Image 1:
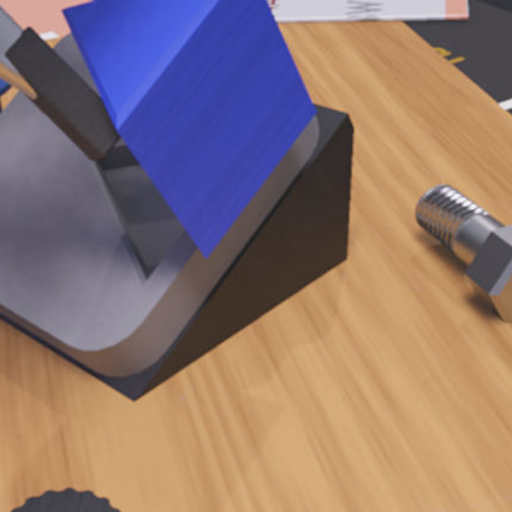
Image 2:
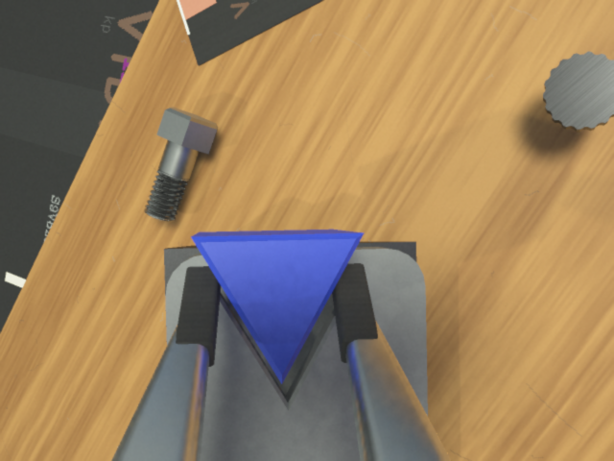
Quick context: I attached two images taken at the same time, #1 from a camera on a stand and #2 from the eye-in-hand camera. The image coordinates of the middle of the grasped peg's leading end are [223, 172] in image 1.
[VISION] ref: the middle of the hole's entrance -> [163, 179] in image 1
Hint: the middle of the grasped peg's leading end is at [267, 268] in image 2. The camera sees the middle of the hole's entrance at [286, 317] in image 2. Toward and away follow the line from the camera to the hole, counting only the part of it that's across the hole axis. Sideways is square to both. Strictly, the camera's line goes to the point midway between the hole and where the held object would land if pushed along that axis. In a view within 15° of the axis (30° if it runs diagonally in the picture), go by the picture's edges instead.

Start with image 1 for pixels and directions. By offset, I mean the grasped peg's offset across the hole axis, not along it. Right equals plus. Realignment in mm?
-11.4 mm

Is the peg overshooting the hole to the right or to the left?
right

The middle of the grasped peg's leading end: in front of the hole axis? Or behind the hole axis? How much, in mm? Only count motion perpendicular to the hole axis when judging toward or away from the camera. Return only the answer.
In front, 10.9 mm

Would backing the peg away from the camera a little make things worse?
No

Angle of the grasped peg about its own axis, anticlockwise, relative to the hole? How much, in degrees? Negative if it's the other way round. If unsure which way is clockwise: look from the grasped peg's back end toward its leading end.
0

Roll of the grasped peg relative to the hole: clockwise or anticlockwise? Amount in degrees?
0°

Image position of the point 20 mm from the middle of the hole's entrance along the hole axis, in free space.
[124, 120]

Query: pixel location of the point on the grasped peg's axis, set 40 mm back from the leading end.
[143, 38]

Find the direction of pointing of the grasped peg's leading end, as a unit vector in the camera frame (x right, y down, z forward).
[0.46, 0.46, 0.76]

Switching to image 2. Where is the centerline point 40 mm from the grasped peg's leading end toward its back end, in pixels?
[279, 284]

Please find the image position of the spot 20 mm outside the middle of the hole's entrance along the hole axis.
[293, 330]

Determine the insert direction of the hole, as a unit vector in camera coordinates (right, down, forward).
[-0.13, -0.03, 0.99]

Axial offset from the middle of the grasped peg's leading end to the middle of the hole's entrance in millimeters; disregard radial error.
2.4 mm

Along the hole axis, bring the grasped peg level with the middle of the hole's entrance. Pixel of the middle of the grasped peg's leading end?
[267, 268]

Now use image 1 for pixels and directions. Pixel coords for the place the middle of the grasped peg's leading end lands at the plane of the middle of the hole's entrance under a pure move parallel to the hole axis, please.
[227, 179]
